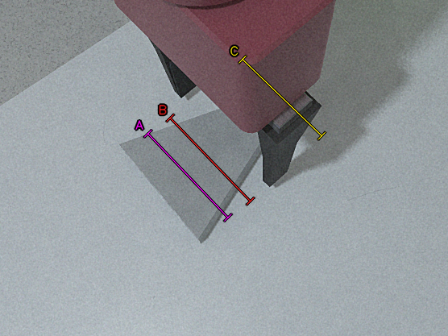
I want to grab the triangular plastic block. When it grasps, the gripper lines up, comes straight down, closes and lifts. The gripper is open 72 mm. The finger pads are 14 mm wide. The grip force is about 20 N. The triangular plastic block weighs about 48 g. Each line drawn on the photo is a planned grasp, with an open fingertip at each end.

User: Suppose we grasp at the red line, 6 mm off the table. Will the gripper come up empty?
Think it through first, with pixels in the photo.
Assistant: Open fingertips: (170, 118) and (250, 201)
Way in: clear.
The fingers overlap it by 8 mm from their tips.
Width at the pads: 54 mm
Once gripped, the pads press on it about 20° from head-on.
Weight: about 48 g
Center of mass: (208, 156), 1 mm horizontally from the middle of where it's gripped
The pads can hold that.
Answer: No.
